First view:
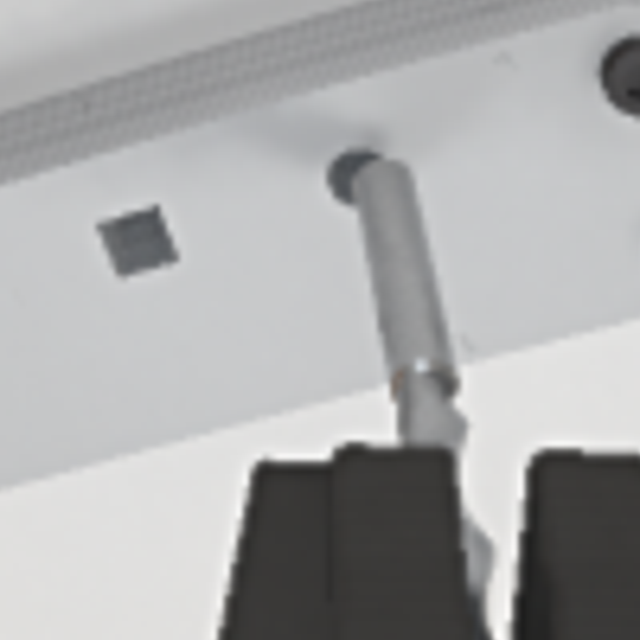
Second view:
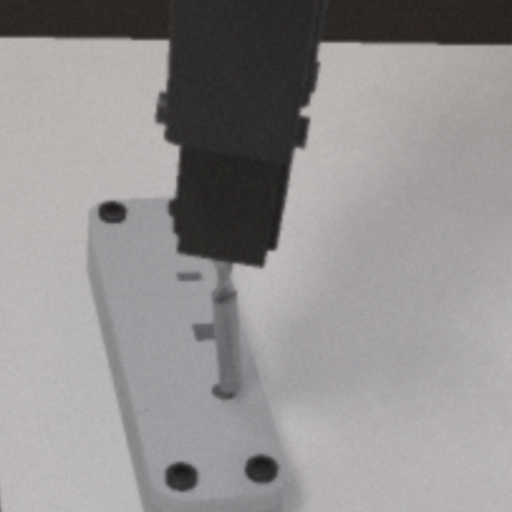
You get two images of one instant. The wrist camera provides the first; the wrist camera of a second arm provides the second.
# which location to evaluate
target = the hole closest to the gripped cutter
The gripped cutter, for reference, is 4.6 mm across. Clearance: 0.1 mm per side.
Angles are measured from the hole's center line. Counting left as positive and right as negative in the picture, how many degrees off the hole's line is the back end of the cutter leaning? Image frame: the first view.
-5°
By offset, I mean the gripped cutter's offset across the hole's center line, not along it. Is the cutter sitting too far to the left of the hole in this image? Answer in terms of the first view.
No
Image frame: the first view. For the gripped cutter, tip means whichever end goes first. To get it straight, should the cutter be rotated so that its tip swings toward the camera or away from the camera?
Away from the camera
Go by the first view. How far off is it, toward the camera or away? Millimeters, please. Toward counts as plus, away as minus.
+1 mm
